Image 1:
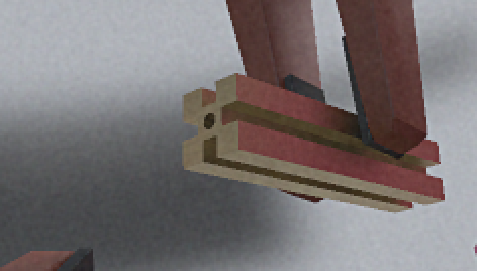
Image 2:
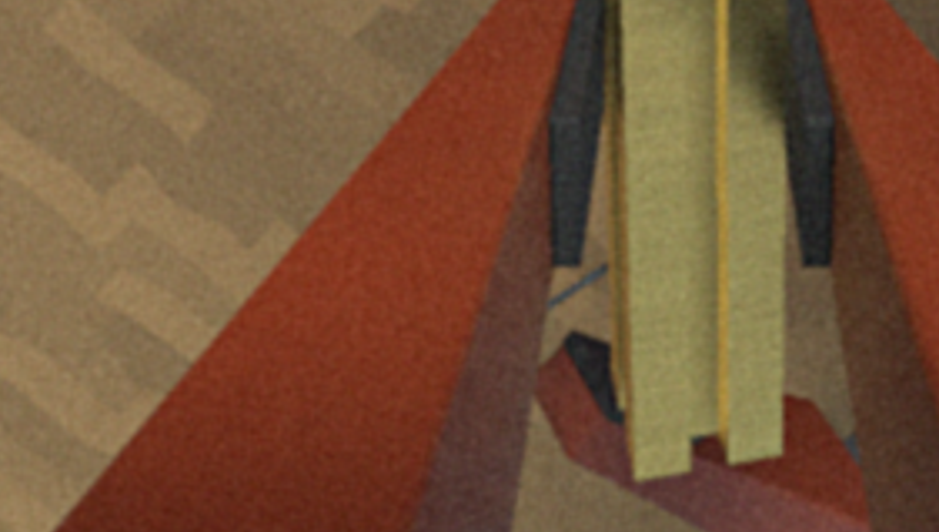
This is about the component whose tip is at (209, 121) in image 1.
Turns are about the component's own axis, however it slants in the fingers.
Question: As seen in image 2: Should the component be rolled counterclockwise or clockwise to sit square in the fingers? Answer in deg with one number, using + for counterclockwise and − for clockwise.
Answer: -12
